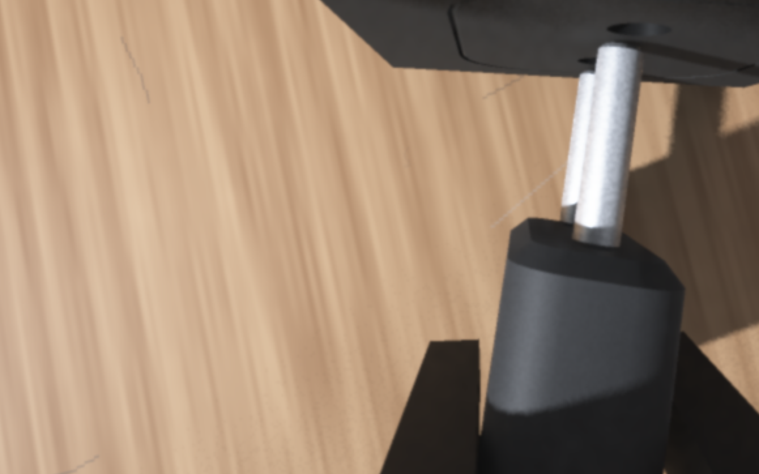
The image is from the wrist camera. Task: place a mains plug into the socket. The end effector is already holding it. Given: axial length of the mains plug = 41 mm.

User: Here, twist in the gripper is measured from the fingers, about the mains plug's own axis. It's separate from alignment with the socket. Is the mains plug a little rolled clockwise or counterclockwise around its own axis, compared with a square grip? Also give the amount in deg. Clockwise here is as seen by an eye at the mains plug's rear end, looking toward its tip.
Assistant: counterclockwise, 2 degrees
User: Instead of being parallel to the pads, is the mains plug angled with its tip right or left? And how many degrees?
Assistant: right, 10 degrees
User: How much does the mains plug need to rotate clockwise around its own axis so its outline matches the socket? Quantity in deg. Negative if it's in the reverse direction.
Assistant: 2
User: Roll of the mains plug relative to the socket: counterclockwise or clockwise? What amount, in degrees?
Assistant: counterclockwise, 2 degrees
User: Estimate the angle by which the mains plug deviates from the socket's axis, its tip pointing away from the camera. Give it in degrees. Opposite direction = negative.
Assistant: 1
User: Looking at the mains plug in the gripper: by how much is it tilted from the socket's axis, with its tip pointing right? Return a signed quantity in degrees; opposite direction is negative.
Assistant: 5
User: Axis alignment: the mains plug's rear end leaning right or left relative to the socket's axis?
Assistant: left
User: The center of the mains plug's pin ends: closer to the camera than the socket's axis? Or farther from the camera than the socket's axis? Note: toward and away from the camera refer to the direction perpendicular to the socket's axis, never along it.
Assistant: farther
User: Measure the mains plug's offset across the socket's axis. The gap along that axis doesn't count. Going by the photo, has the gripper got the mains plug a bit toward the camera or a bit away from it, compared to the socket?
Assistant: A bit away from the camera, 6.0 mm.
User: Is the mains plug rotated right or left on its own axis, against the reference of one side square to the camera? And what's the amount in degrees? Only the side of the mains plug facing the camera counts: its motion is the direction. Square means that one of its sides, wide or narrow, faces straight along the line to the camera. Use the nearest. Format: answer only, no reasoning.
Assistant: right, 7 degrees
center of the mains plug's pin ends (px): [608, 61]
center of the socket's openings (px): [617, 47]
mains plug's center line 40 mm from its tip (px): [556, 441]
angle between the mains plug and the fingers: 75 degrees
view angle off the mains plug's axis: 80 degrees
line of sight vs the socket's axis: 80 degrees
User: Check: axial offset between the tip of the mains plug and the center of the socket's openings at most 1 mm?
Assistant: yes
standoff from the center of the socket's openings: 0.5 mm
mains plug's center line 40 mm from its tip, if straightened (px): [594, 444]
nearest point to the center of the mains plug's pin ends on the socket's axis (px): [617, 53]
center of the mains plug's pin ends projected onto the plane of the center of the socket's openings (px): [608, 57]
